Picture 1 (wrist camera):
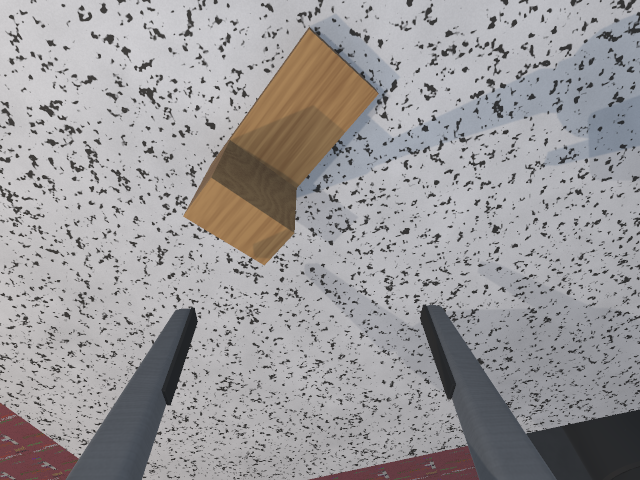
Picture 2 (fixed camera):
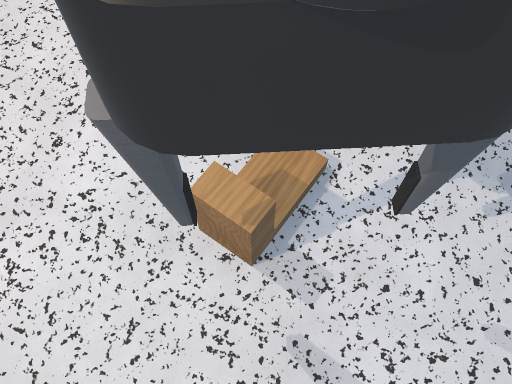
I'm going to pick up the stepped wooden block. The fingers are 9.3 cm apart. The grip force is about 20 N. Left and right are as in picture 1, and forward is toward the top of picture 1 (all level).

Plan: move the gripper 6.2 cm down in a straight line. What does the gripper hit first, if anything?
Nothing
